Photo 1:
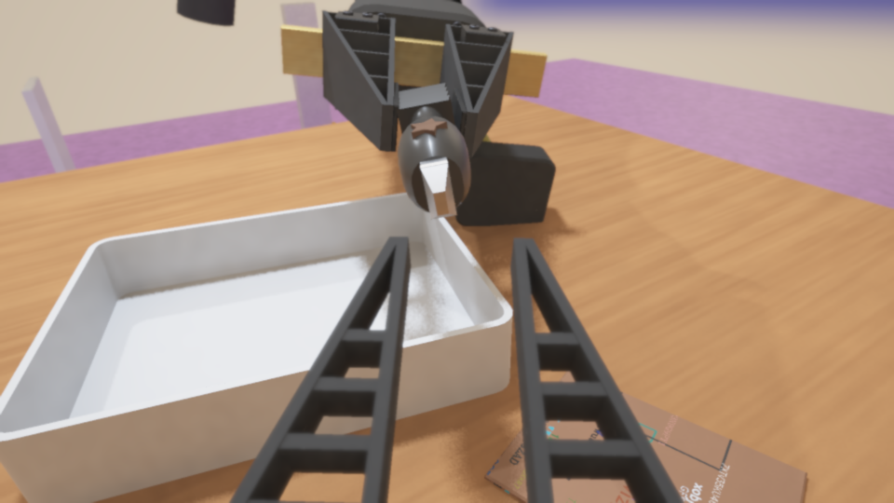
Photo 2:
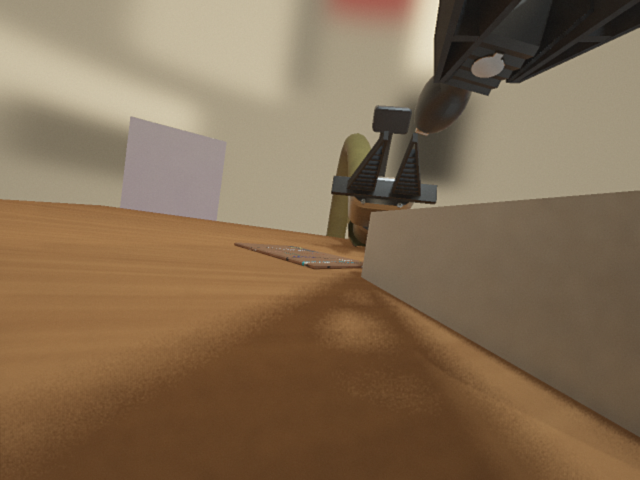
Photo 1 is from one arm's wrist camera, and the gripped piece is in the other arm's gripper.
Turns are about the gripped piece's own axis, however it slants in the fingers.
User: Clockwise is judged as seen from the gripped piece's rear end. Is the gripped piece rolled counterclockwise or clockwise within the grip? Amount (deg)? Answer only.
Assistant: Clockwise, 16°
